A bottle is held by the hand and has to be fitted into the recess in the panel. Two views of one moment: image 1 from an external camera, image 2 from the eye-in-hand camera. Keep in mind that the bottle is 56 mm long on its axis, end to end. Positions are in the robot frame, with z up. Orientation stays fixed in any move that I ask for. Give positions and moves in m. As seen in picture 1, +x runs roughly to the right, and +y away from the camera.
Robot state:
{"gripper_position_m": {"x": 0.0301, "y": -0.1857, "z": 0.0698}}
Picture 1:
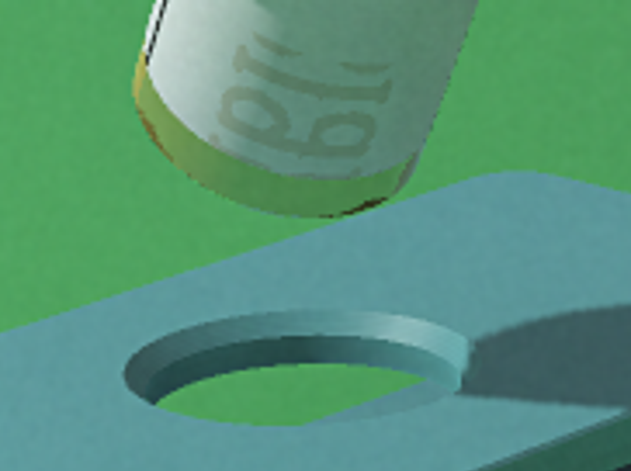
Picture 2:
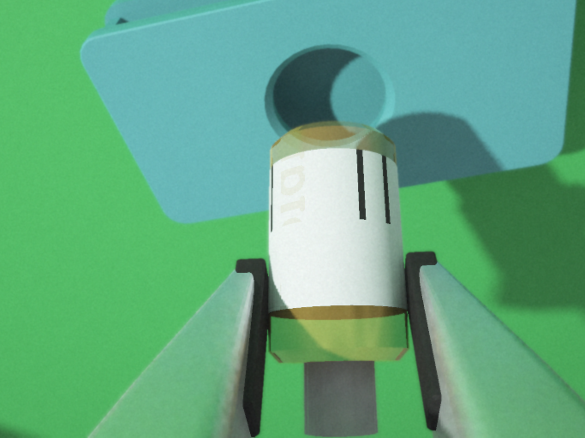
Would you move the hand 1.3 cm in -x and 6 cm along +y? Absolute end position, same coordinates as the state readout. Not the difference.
{"x": 0.0171, "y": -0.1257, "z": 0.0698}
